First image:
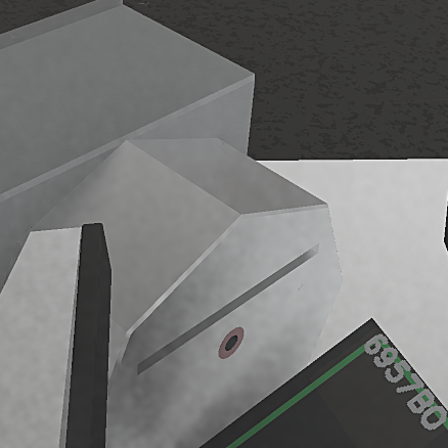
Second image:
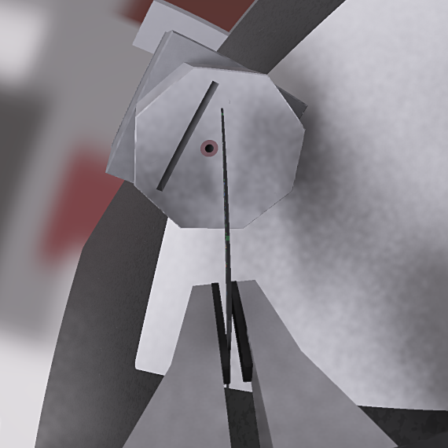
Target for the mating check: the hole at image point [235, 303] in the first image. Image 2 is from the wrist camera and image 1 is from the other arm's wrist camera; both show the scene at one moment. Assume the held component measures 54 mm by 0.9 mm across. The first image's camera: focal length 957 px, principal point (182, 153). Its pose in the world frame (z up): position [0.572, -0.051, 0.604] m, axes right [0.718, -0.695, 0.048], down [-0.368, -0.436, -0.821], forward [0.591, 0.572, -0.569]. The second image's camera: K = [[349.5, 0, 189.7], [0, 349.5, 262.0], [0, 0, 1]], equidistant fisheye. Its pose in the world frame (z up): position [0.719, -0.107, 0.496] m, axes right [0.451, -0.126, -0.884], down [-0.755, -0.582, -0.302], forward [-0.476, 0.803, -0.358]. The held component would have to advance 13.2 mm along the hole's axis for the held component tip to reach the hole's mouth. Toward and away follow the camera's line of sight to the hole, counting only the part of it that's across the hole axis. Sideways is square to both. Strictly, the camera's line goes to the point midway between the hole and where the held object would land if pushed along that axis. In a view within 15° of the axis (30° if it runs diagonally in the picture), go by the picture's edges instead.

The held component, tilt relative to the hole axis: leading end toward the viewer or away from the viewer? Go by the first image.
away
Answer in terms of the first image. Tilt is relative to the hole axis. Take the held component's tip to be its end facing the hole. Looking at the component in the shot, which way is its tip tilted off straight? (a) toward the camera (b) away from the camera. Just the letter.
b
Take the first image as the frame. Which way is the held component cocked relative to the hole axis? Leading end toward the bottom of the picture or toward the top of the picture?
up
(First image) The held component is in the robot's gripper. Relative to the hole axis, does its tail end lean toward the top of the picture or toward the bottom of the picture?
down
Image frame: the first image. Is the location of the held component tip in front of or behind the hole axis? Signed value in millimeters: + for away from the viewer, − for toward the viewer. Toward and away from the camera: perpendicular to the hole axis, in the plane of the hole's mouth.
13
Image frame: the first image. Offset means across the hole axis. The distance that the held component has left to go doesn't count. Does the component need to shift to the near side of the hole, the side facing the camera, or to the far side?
near
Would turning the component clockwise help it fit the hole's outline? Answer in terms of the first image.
Yes.
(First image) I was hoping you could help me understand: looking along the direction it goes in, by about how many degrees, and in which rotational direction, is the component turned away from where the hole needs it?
33° counterclockwise
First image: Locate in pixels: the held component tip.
(272, 393)
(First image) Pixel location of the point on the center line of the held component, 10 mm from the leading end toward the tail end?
(294, 428)
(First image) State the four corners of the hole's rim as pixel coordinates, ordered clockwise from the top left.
(137, 364), (319, 242), (317, 253), (137, 375)
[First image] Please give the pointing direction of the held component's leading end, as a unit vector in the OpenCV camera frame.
[-0.39, -0.54, 0.74]
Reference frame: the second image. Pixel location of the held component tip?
(223, 163)
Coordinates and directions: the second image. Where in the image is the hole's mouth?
(186, 137)
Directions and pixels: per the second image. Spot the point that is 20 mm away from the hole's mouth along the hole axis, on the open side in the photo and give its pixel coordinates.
(192, 151)
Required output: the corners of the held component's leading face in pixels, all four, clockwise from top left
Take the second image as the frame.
(221, 111), (223, 111), (225, 205), (223, 205)
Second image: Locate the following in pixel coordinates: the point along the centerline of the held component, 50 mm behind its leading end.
(227, 258)
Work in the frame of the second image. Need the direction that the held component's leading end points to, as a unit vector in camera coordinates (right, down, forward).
[0.04, -0.81, 0.58]
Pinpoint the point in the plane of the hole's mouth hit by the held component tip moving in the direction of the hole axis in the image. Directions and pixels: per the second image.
(217, 153)
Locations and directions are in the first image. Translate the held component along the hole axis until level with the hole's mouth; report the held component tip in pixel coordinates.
(228, 359)
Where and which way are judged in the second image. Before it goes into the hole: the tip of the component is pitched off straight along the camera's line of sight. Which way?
Toward the lens
